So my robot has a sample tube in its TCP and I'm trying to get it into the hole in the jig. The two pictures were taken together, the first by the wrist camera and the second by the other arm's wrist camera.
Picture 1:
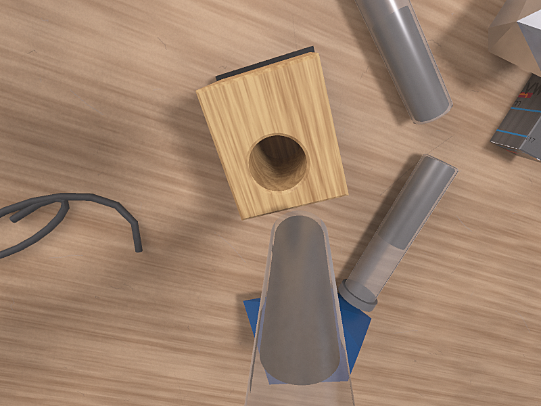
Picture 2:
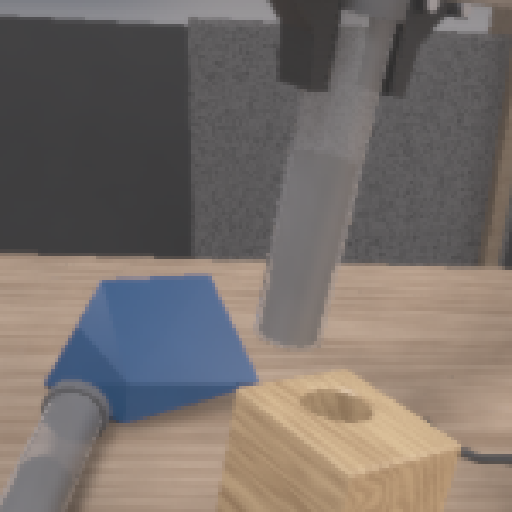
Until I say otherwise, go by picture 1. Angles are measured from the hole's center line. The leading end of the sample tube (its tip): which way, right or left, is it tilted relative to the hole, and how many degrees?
Right, 2°

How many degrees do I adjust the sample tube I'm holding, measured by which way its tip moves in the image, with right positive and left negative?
-2°

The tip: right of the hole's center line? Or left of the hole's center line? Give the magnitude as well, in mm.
right, 8.0 mm

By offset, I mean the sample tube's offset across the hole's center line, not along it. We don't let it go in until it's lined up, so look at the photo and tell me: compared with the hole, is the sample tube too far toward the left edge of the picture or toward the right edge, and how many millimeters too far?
Toward the right edge, 8.0 mm

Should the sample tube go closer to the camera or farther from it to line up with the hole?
Closer

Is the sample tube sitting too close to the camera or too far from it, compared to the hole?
Too far

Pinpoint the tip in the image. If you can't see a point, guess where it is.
(299, 234)

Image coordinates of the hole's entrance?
(277, 165)

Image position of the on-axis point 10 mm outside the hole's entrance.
(276, 174)

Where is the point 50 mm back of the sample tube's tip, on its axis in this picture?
(299, 340)

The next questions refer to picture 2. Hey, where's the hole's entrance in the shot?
(337, 402)

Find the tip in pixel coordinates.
(287, 338)

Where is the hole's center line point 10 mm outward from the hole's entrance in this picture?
(343, 372)

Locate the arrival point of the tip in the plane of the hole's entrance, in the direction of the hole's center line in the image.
(281, 367)

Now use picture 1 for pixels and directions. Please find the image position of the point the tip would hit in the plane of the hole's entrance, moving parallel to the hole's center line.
(298, 222)
